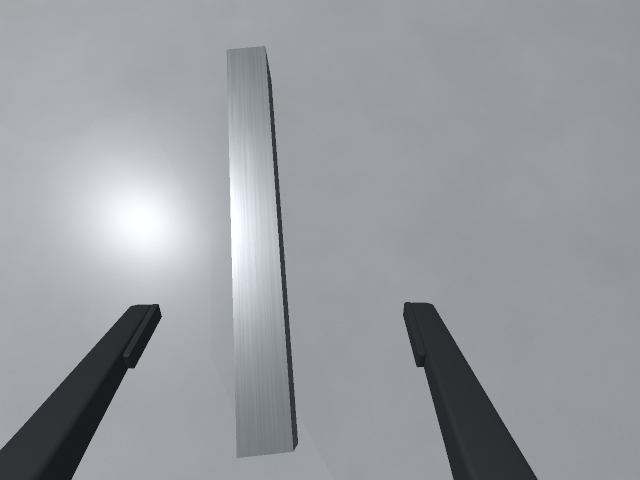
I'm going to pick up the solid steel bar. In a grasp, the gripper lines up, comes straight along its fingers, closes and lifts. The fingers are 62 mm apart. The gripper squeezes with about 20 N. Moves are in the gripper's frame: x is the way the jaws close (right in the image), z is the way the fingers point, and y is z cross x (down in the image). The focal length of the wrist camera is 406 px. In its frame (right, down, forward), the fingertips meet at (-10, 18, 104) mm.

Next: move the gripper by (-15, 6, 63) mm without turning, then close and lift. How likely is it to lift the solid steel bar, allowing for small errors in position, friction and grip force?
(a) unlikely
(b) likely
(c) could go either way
b

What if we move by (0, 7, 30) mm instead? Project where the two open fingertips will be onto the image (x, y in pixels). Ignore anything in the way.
(196, 269) and (385, 268)

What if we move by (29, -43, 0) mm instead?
(256, 142) and (563, 138)

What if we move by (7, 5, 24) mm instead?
(214, 275) and (412, 273)
